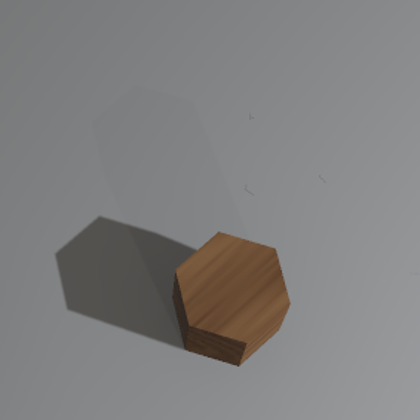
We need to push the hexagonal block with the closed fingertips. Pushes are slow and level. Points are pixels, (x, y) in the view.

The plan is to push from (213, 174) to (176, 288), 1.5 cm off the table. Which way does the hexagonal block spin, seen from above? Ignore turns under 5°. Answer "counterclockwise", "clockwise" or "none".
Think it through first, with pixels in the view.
In the view, it goes mostly down.
The center of mass is at (229, 300).
The push's line passes left of the center of mass.
Pushing down, left of the center of mass, turns it counterclockwise.
Answer: counterclockwise
